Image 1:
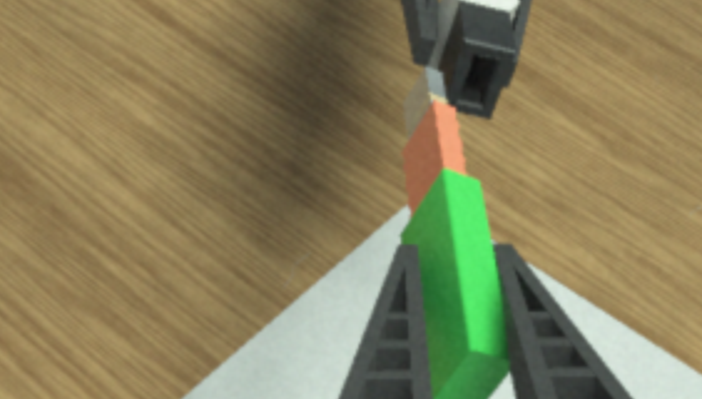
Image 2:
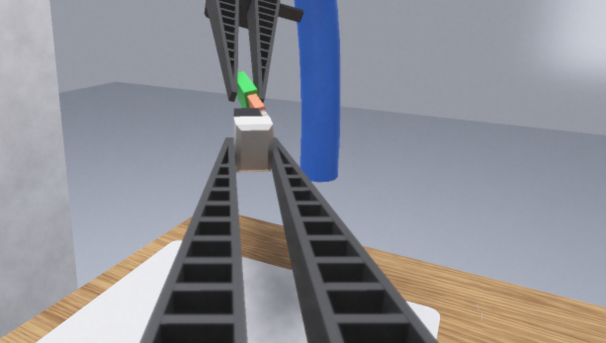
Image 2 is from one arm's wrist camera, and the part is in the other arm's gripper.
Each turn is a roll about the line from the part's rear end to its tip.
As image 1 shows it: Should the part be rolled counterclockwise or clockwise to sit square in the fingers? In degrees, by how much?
counterclockwise, 27°
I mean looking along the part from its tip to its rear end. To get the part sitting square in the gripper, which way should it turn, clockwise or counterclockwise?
clockwise
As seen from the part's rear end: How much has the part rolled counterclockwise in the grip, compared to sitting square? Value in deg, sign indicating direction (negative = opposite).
-27
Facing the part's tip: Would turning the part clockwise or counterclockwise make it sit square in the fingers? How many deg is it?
clockwise, 27°
